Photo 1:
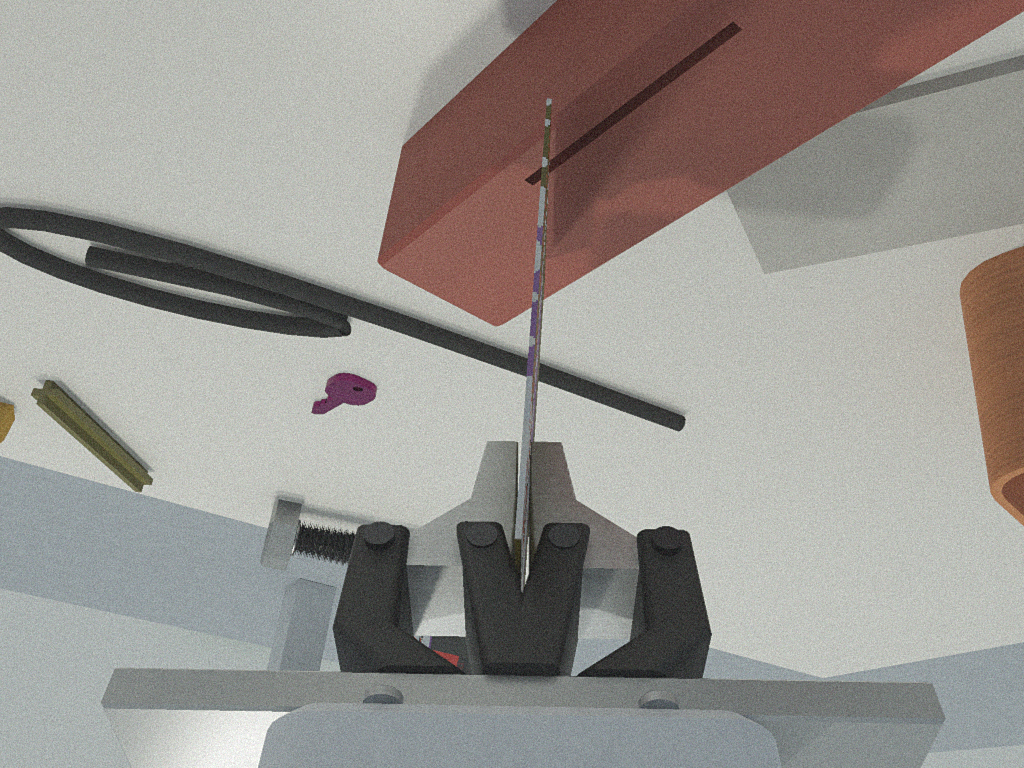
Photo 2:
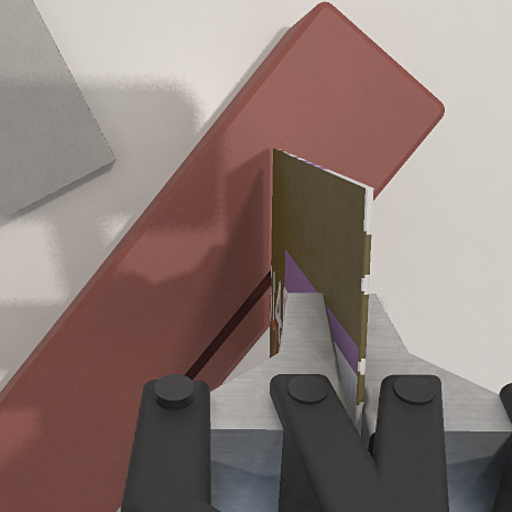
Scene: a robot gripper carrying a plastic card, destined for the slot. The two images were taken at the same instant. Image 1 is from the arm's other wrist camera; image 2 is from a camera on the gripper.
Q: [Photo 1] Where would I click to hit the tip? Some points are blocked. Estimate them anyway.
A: (545, 201)

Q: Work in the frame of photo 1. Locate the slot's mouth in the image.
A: (621, 113)

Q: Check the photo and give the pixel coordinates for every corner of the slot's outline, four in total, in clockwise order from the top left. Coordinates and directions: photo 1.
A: (524, 180), (733, 21), (742, 29), (532, 185)

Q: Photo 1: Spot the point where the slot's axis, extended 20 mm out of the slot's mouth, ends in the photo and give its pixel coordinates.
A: (616, 194)

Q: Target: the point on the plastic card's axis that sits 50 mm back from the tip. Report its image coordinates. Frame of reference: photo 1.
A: (531, 409)

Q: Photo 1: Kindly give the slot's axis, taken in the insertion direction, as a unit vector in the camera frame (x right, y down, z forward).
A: [0.10, -0.87, 0.49]

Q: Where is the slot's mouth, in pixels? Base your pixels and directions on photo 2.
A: (212, 348)

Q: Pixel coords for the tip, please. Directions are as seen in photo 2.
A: (272, 267)

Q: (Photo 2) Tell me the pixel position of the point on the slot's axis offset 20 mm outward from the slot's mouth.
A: (219, 373)

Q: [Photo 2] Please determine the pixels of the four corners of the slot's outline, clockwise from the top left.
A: (282, 255), (290, 261), (144, 438), (137, 432)

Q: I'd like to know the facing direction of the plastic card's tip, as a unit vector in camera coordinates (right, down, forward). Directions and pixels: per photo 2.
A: [-0.03, -0.21, 0.98]

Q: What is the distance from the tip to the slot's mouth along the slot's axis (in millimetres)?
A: 5.5 mm

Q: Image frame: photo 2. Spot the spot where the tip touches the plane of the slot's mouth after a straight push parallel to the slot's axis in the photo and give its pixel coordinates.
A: (269, 263)

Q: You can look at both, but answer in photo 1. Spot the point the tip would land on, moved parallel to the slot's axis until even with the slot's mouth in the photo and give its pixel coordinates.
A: (548, 180)

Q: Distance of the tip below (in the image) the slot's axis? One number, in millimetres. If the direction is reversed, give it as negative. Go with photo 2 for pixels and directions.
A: -20.4

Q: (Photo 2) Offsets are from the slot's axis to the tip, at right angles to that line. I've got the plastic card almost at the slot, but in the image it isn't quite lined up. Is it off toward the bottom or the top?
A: top

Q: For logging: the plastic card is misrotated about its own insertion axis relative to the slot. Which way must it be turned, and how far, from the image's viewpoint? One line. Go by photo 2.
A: clockwise 39 degrees

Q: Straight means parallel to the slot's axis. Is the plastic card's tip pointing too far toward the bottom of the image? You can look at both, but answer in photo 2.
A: No

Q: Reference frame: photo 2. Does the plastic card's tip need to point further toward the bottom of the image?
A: Yes

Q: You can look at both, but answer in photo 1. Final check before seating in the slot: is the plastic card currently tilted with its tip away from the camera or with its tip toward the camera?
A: It is tilted with its tip 3° away from the camera.
